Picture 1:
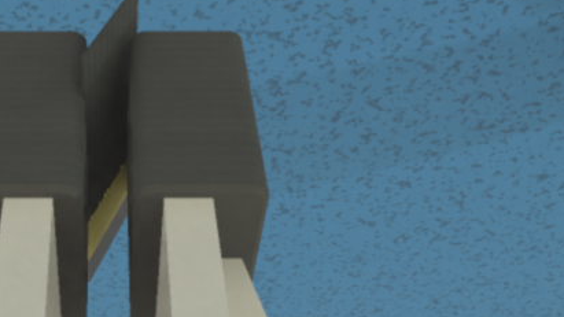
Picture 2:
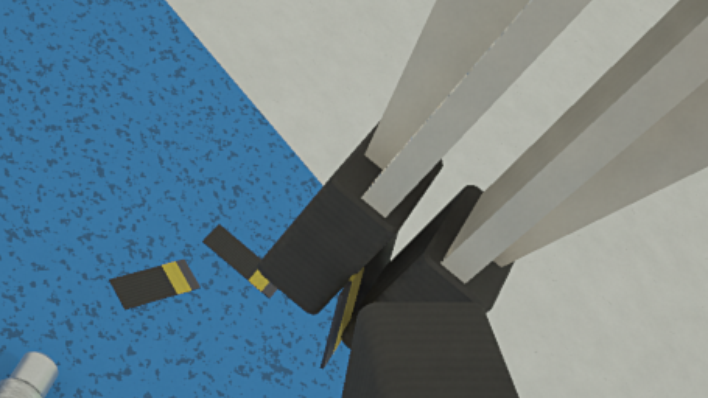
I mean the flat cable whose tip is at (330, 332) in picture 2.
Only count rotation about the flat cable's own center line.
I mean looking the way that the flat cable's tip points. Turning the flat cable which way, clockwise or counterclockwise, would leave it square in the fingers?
counterclockwise

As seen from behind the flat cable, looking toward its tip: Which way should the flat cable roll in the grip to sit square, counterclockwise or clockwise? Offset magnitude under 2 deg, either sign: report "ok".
counterclockwise

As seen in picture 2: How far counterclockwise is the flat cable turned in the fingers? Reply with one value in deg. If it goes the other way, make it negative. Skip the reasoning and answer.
+24

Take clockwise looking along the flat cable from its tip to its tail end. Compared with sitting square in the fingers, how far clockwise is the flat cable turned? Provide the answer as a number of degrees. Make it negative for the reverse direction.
-24
